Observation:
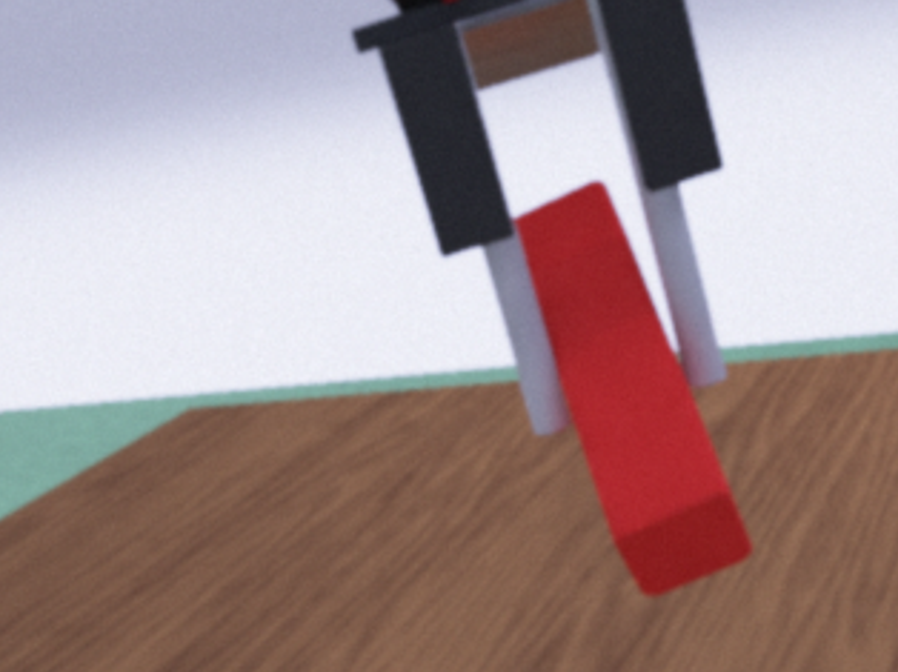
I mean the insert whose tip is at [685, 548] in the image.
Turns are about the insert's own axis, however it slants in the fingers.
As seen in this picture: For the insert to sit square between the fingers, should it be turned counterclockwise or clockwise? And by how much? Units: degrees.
Clockwise, 9°
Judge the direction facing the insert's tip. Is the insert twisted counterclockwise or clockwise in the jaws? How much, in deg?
Counterclockwise, 9°
